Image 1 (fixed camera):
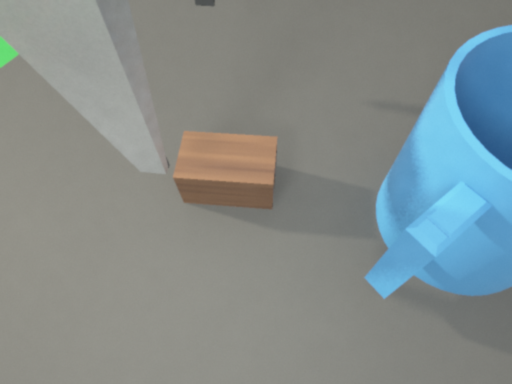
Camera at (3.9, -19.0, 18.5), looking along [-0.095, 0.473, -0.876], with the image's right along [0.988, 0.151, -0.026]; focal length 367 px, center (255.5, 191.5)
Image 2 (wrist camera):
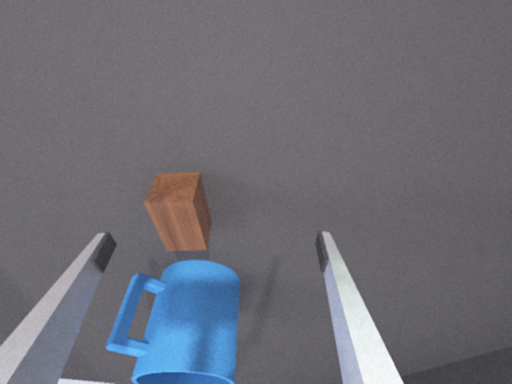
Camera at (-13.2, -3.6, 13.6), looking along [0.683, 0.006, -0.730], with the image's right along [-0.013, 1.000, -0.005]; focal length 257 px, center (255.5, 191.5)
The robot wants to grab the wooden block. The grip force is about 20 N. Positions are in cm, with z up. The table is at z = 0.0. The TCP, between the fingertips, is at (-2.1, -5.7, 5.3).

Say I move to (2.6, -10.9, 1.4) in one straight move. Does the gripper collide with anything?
No
